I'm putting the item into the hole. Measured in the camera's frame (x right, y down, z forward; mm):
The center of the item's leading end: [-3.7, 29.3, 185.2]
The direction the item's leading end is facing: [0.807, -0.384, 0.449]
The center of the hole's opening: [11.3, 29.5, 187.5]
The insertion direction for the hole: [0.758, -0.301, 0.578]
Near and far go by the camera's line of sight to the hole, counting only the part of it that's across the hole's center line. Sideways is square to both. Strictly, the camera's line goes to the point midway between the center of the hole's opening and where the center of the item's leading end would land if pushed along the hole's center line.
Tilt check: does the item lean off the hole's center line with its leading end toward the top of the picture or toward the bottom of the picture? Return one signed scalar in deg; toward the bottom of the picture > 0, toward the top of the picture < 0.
-2
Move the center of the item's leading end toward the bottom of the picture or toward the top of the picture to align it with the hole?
down
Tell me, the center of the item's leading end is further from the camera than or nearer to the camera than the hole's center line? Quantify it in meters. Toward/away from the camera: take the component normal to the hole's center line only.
further, 0.0051 m
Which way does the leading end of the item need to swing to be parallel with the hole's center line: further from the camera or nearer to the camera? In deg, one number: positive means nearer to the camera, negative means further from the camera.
-9
